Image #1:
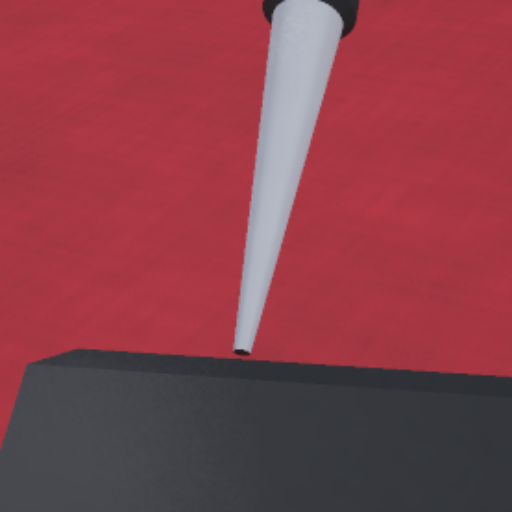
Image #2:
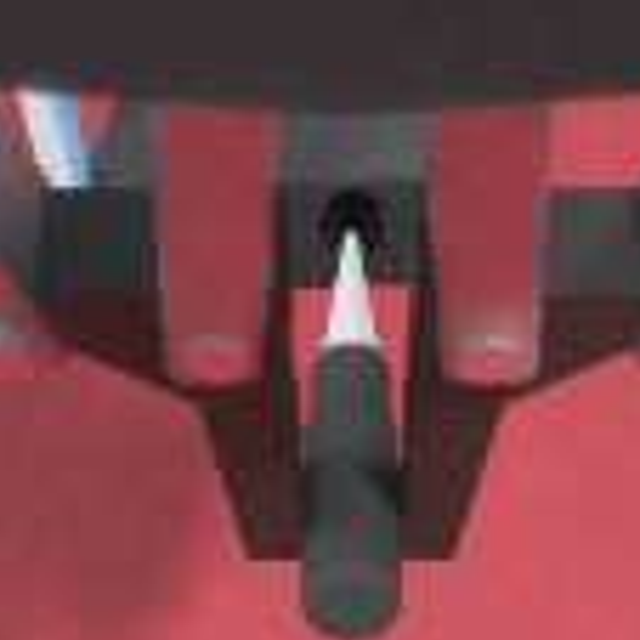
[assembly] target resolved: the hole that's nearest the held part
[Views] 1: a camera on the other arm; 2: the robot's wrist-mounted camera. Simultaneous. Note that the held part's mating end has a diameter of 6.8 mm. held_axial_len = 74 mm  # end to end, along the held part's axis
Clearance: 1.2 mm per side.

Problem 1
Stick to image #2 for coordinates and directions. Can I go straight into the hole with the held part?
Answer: Yes. It's lined up and straight, so guide it straight in.

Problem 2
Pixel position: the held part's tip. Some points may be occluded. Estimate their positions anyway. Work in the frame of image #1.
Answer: [241, 352]

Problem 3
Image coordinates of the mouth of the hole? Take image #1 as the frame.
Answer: [229, 386]

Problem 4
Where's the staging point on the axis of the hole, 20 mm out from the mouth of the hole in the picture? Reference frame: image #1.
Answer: [272, 168]

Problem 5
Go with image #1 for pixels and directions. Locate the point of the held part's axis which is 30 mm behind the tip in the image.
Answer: [301, 54]

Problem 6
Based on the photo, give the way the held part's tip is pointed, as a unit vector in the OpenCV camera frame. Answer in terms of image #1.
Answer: [-0.14, 0.81, -0.56]

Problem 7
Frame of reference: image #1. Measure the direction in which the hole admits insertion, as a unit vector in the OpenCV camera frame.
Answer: [-0.13, 0.82, -0.56]

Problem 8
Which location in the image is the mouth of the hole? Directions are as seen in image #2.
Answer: [353, 225]

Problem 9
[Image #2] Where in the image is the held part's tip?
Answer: [351, 237]

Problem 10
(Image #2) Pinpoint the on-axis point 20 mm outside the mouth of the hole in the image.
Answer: [354, 298]

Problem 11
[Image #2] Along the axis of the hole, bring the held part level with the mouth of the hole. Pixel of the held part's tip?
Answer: [351, 227]

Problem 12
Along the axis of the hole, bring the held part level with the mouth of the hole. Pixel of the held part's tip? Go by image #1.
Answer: [234, 388]
